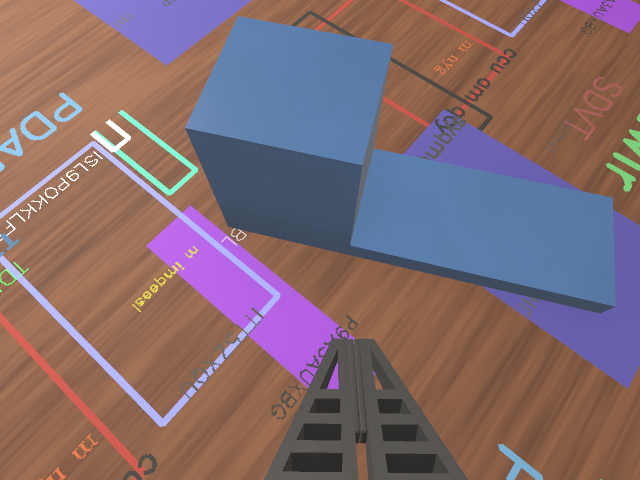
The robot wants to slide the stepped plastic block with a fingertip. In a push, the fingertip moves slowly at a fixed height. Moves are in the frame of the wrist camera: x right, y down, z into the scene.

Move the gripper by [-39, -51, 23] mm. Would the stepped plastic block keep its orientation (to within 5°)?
No.

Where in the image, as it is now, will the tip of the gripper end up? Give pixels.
[242, 190]

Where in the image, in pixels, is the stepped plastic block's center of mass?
[343, 167]

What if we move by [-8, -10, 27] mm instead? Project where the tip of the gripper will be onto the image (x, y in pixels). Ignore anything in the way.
[326, 299]

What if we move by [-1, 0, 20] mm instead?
[344, 330]

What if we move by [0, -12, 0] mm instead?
[353, 306]

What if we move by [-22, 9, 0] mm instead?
[281, 374]
